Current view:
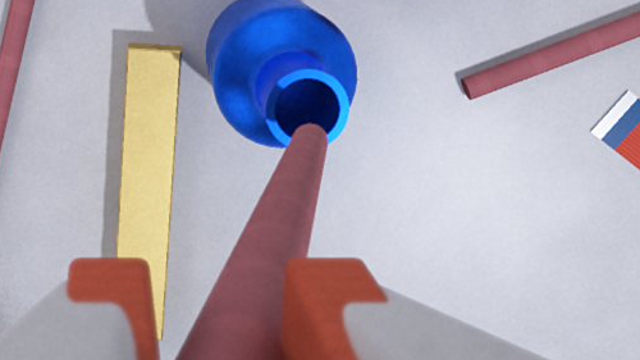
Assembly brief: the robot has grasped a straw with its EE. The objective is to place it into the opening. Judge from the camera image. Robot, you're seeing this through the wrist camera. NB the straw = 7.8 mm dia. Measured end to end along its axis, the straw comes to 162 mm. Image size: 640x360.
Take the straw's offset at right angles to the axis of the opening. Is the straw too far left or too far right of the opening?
left
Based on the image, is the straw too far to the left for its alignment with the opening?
Yes
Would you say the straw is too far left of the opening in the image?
Yes
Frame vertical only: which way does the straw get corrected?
Toward the top
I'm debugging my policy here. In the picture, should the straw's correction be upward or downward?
Upward
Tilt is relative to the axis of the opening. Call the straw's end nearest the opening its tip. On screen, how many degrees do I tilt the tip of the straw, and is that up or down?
6°, up
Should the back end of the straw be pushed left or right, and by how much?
Right, 10°
